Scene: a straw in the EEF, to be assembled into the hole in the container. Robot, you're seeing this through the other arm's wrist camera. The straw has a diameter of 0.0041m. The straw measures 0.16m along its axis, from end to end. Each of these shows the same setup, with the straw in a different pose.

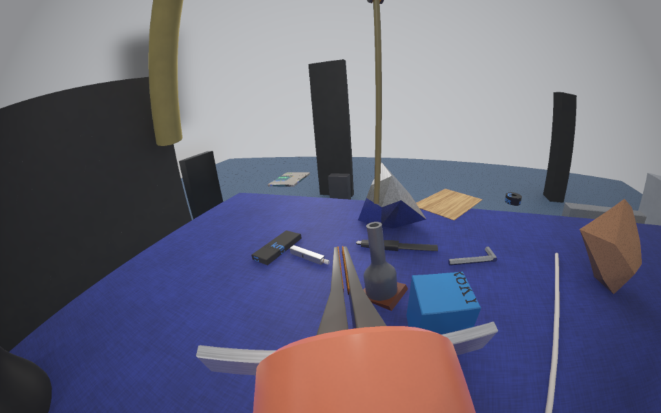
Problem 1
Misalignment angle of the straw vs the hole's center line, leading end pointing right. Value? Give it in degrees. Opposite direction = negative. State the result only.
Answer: -9
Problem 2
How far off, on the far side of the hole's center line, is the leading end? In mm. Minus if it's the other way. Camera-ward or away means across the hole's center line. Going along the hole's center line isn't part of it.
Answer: -0.2
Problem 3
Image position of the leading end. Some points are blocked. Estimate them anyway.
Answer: (376, 202)

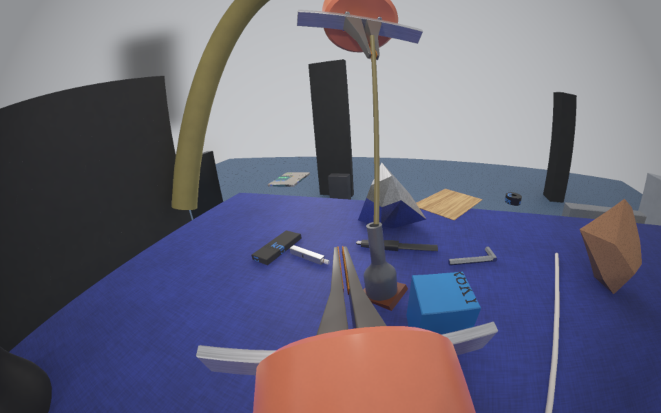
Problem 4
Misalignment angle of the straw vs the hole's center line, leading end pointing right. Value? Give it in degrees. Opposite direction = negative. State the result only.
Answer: -9
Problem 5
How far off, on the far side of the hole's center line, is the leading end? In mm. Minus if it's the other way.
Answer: -0.2
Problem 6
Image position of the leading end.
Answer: (376, 223)

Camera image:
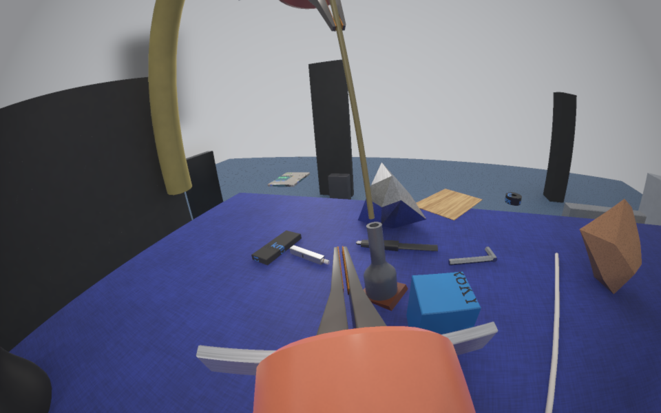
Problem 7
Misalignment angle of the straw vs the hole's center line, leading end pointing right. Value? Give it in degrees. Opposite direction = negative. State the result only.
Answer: 0
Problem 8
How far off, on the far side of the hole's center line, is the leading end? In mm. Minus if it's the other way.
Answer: +0.8
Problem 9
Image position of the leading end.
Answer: (371, 218)

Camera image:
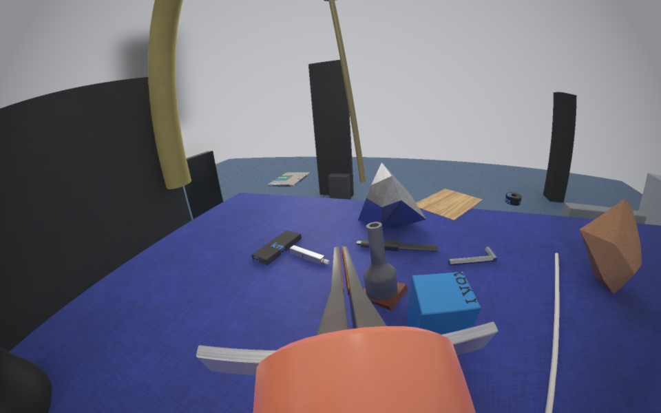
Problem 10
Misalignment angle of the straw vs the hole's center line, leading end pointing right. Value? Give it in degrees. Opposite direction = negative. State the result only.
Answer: -1
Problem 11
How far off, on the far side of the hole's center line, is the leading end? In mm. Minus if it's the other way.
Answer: +5.8
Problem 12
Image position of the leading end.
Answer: (362, 181)

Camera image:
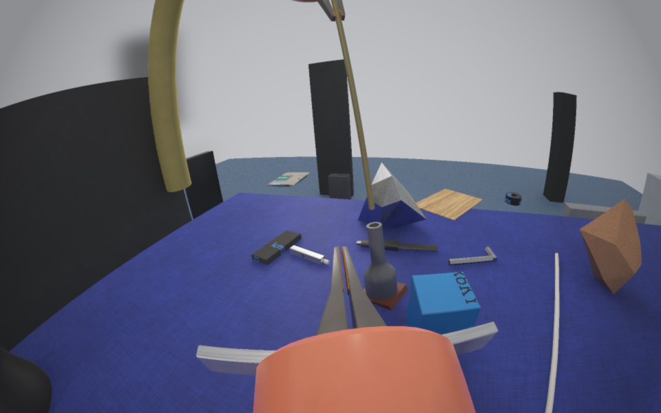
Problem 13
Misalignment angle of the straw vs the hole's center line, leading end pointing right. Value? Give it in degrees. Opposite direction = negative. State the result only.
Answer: 0
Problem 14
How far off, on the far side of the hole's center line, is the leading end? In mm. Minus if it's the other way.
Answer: 0.0
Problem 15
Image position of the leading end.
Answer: (371, 208)

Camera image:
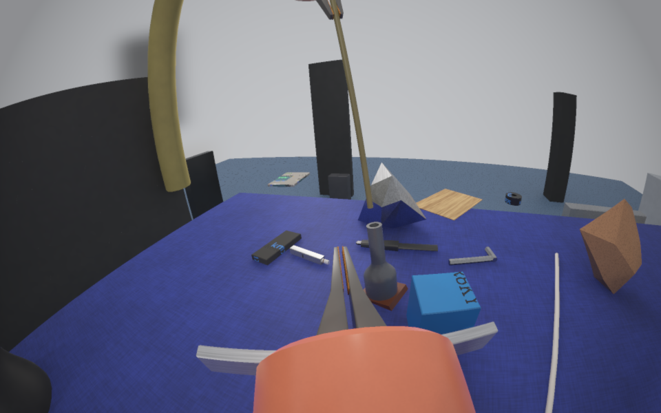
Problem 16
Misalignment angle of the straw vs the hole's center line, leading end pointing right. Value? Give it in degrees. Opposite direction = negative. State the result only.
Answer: 0
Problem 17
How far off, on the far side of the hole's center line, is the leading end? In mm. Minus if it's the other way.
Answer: -0.9
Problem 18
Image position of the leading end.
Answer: (370, 207)

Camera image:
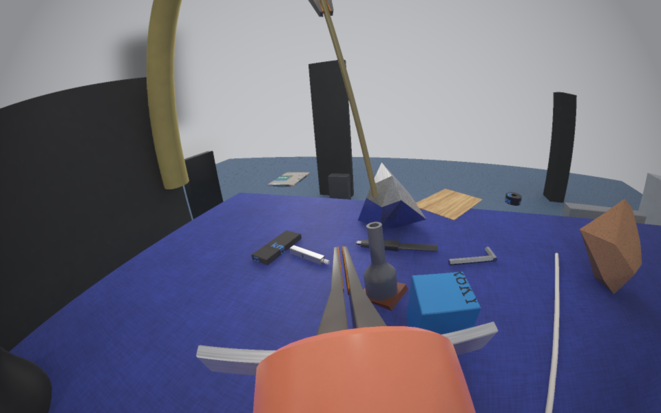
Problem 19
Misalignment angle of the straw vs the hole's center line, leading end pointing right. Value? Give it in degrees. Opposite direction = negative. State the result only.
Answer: +4
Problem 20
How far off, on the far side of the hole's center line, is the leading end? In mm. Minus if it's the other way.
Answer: +6.2
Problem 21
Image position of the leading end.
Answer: (375, 196)

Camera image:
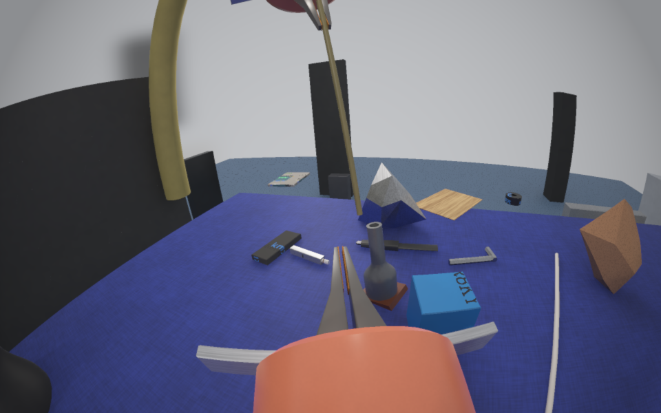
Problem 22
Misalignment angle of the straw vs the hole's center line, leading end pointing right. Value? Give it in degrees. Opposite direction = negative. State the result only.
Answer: 0
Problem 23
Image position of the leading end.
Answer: (359, 214)
